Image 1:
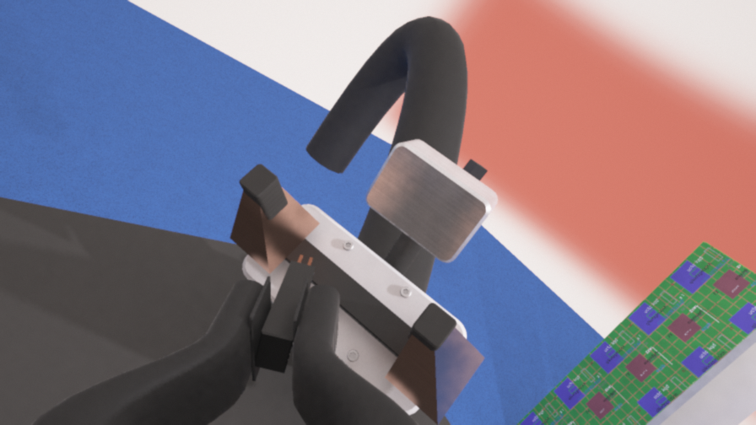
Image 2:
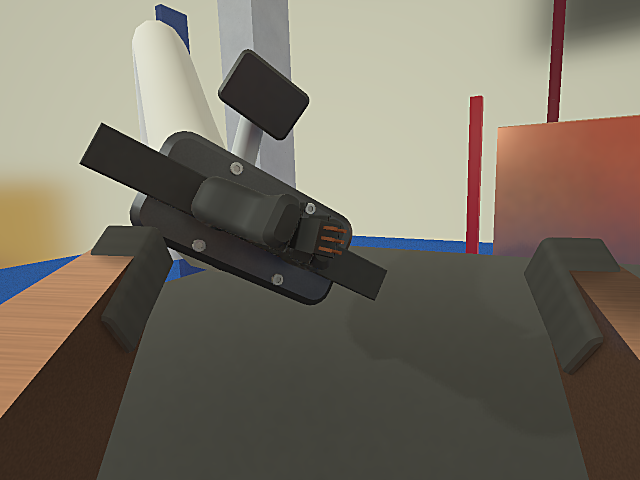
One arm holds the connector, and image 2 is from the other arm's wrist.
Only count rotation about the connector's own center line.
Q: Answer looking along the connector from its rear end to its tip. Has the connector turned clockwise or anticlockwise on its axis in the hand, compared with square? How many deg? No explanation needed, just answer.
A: clockwise, 12.1°
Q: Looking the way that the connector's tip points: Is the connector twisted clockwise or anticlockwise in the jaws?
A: clockwise
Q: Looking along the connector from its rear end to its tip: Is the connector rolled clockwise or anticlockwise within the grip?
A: clockwise
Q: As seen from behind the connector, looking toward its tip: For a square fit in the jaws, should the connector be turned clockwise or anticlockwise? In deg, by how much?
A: anticlockwise, 12.1°
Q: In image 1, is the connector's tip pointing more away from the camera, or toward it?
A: away
